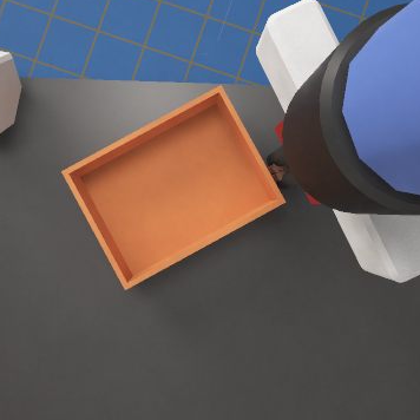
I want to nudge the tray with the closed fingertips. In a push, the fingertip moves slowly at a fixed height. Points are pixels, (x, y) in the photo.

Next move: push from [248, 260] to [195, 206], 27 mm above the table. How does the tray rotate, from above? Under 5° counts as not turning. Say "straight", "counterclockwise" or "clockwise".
straight
